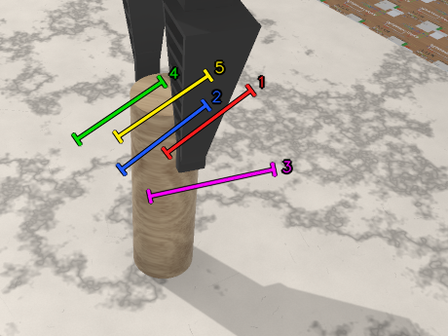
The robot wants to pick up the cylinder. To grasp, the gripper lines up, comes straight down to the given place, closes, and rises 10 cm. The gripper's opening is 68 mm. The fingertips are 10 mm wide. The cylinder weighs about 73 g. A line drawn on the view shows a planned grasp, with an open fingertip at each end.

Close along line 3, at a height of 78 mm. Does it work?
No.
